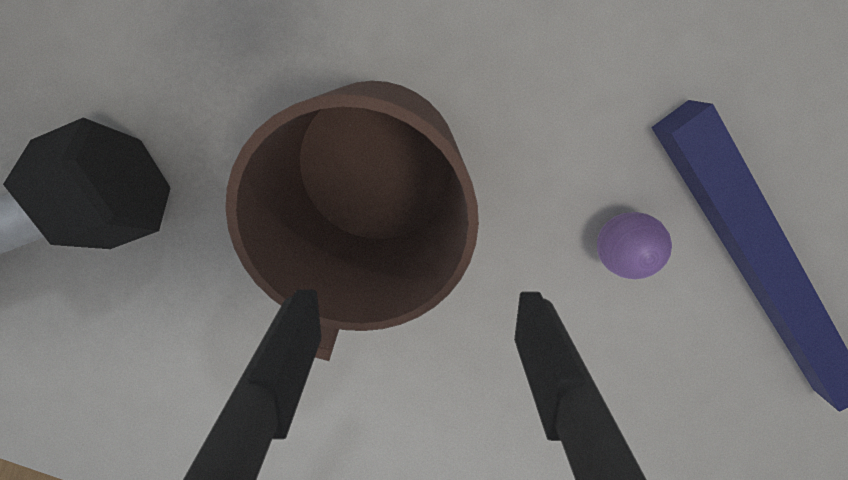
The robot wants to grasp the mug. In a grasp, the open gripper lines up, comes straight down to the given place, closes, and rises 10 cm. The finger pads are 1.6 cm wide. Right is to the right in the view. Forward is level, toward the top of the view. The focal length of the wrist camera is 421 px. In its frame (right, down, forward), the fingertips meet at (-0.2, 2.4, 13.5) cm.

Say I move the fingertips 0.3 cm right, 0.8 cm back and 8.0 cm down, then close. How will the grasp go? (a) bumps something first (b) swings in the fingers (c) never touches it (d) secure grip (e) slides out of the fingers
a

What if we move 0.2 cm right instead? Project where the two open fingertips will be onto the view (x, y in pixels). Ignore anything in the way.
(325, 315) and (521, 316)

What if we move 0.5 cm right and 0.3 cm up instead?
(335, 319) and (535, 321)

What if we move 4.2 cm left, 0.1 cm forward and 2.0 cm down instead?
(214, 282) and (388, 284)

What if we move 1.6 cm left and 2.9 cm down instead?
(294, 272) and (458, 273)

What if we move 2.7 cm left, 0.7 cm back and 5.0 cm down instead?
(283, 263) and (428, 265)

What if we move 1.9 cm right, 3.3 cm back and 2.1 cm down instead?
(387, 356) and (546, 357)

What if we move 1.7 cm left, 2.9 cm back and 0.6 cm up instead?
(274, 399) and (462, 400)

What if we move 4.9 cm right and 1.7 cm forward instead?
(475, 268) and (680, 270)
